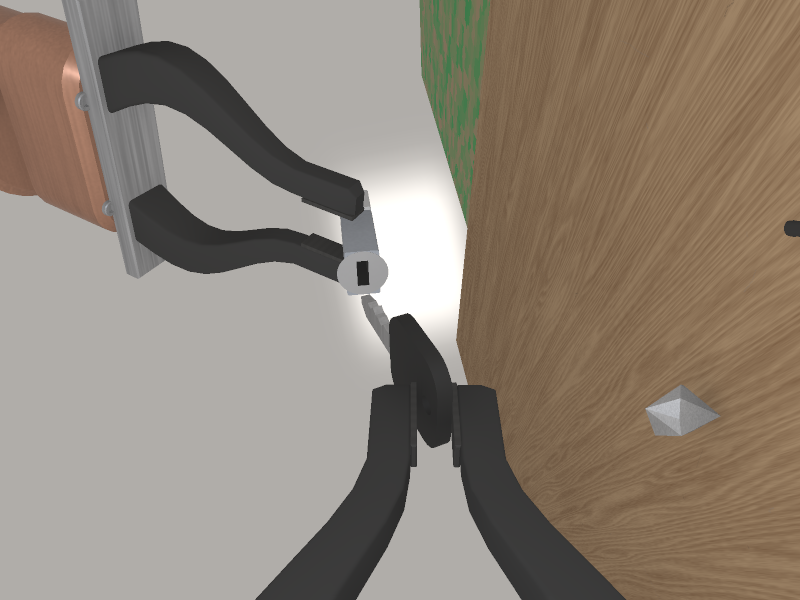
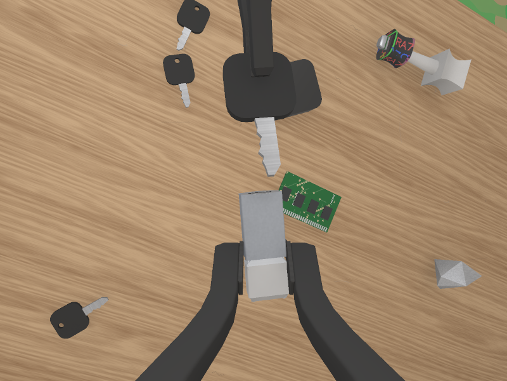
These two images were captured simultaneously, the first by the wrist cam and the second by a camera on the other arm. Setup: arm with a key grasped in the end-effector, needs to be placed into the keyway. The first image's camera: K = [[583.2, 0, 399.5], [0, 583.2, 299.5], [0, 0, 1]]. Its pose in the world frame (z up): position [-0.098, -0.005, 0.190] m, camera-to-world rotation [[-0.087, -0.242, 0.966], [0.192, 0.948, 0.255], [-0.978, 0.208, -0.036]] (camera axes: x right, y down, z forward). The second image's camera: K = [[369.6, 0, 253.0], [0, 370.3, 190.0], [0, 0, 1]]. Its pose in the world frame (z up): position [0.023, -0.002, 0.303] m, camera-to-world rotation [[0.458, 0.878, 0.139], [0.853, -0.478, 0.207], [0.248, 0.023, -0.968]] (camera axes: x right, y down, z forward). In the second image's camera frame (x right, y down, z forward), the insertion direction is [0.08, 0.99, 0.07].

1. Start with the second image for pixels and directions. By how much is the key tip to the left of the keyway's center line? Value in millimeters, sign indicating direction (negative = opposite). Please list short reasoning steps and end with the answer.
Tip at (271,175), keyway at (259,192)
Gap along the axis ≈ 4.9 mm
Pushed straight in, it lands at (272,191)
Its miss has a component of 12.7 px to the right
Scale that way ≈ 3.21 px/mm
Offset = 12.7 / 3.21 = 4.0 mm
Answer: -4.0

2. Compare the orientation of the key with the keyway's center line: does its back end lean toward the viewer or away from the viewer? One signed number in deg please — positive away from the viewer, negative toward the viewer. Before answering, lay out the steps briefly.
If it were straight, the key would be seen about 88° from end-on
It's seen about 104° from end-on
Its back end leans 104 - 88 = 16° away from the viewer, so its tip points toward the viewer
Answer: 16

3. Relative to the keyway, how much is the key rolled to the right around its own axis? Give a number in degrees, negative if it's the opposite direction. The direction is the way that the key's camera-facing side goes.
0

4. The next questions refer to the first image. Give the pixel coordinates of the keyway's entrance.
(362,273)

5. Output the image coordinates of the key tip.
(365,298)

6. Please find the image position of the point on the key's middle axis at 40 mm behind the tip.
(440,412)

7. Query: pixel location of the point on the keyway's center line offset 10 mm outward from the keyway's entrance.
(366,298)

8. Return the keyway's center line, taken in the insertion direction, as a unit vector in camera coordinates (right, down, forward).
[-0.13, -0.60, 0.79]

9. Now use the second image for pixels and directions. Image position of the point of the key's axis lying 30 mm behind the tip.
(259,87)

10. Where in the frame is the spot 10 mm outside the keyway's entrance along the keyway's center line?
(257,160)

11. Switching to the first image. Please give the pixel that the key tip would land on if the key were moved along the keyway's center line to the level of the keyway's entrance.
(363,286)
